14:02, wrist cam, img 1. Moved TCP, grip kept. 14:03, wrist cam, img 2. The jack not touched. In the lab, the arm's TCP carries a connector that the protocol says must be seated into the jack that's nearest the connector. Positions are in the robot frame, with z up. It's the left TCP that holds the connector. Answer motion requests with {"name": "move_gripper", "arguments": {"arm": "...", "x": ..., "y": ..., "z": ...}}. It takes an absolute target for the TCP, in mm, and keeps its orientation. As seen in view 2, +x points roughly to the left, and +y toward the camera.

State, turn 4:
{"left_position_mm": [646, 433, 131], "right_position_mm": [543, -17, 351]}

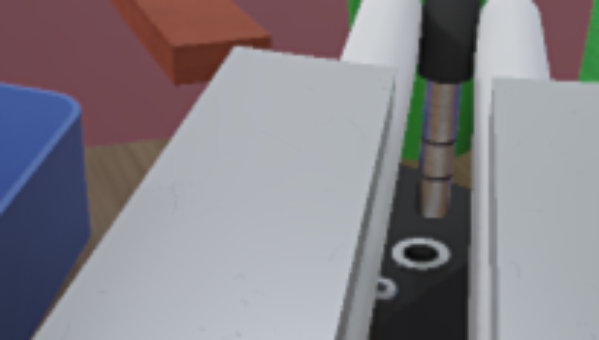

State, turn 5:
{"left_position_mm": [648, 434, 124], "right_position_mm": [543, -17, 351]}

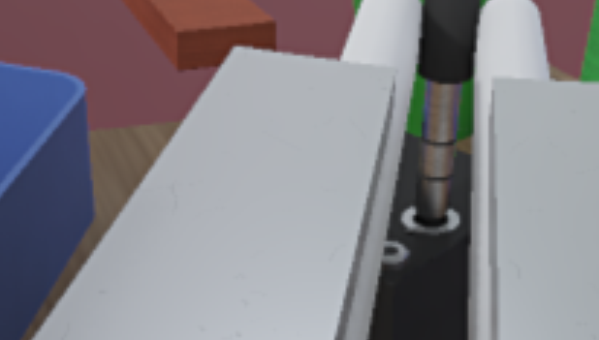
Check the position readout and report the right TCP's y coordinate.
-17

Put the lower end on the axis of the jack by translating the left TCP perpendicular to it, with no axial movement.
{"name": "move_gripper", "arguments": {"arm": "left", "x": 648, "y": 434, "z": 124}}
